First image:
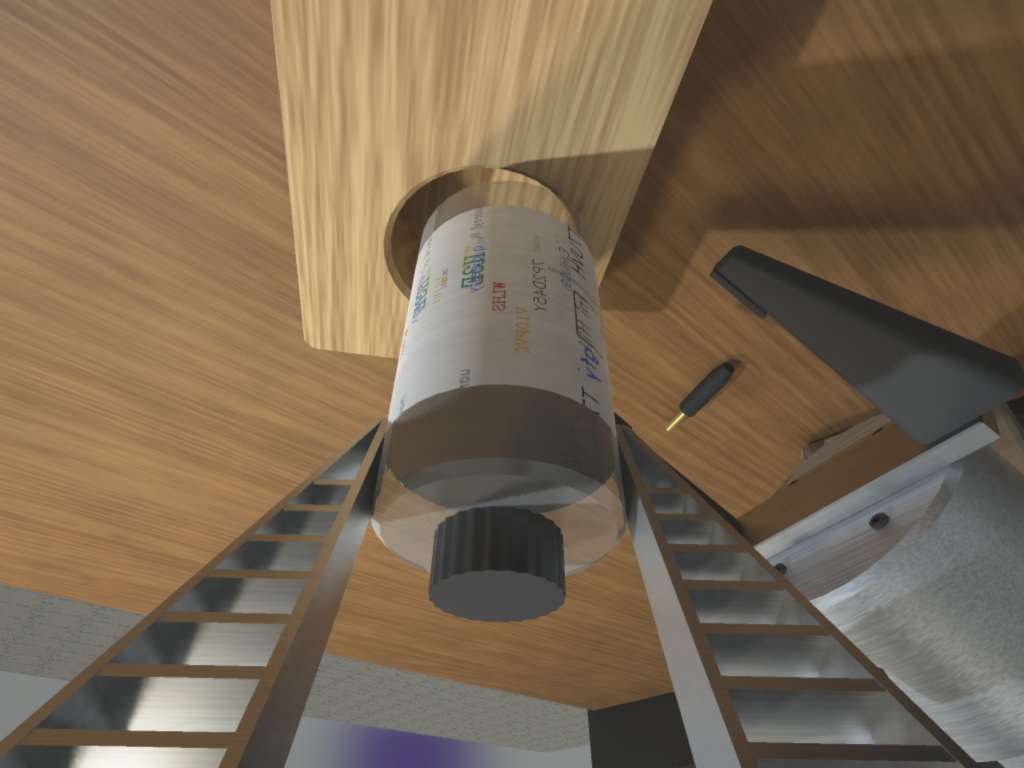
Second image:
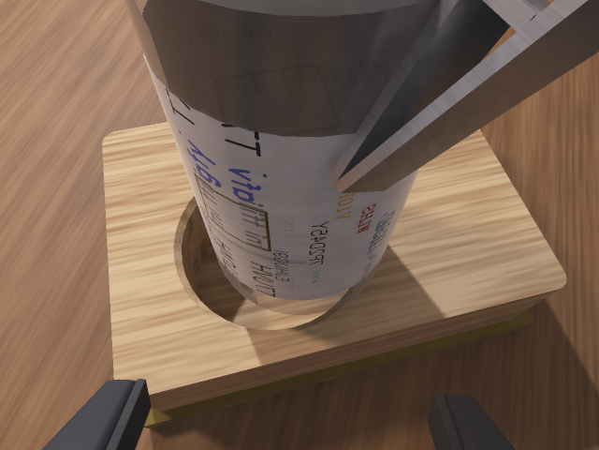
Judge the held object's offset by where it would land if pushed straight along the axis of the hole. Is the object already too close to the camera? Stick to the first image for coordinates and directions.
Yes
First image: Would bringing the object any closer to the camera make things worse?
Yes
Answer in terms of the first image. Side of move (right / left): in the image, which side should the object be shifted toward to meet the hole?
Left
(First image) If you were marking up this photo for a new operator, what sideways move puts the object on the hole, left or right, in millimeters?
Left, 6.4 mm
